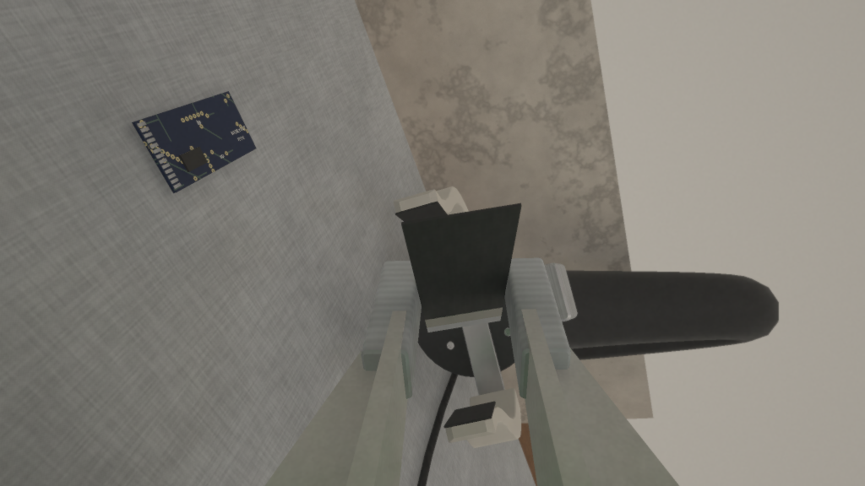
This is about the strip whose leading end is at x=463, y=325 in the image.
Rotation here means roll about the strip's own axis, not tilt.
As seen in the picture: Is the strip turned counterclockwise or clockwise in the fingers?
Counterclockwise

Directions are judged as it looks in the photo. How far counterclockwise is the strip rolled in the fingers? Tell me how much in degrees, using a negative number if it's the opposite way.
9

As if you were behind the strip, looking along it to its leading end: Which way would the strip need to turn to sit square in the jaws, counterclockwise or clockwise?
Clockwise

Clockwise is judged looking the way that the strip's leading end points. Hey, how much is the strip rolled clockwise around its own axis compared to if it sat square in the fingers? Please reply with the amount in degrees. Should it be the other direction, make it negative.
-9
